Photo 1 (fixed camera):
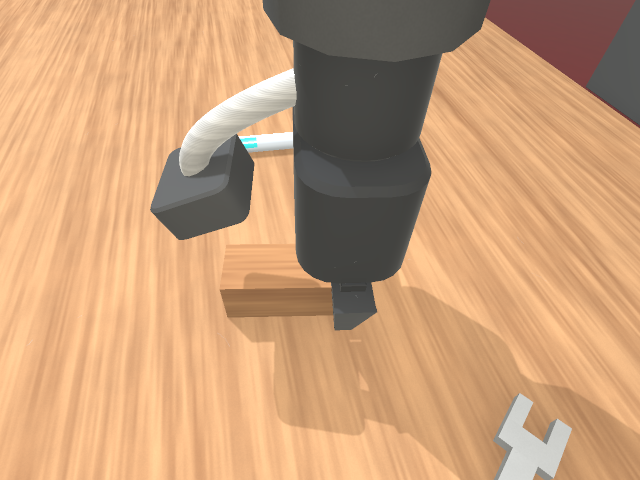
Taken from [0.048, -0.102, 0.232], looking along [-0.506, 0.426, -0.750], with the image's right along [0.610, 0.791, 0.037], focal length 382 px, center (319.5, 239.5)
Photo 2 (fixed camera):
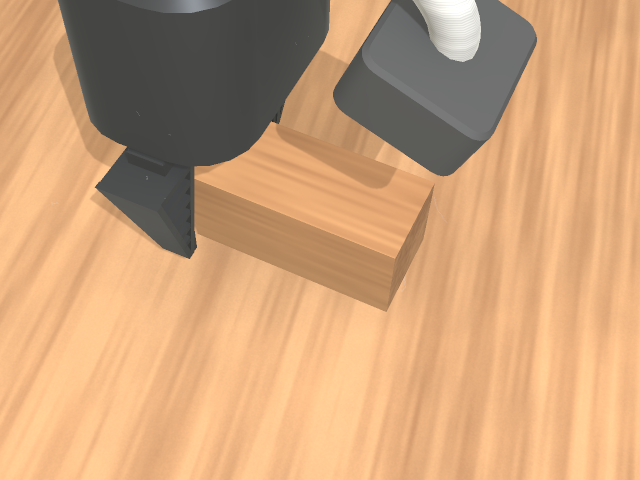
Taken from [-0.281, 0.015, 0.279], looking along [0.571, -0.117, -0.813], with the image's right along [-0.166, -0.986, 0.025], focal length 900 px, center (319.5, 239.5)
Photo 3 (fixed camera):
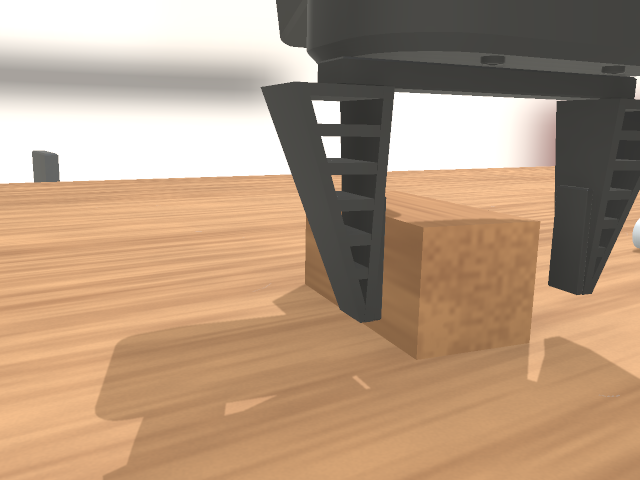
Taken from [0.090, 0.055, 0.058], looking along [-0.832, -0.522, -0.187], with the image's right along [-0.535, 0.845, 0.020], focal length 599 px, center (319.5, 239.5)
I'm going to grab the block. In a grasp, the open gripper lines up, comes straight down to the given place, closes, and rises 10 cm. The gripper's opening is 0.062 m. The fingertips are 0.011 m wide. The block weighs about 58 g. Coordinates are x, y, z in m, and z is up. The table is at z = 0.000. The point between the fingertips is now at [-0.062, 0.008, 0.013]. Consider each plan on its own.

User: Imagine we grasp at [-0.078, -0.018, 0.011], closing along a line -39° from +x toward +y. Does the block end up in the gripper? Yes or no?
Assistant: Yes

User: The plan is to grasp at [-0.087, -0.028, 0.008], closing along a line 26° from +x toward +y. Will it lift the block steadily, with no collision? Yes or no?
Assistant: No

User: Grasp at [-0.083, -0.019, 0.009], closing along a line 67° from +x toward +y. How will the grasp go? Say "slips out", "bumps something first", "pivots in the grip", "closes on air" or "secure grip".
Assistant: bumps something first

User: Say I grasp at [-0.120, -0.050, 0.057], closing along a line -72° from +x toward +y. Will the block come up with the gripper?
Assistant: No.

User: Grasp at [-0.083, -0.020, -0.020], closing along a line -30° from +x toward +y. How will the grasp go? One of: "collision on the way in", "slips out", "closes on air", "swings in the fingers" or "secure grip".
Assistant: collision on the way in

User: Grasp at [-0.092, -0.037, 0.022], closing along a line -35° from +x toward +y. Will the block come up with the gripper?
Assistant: Yes
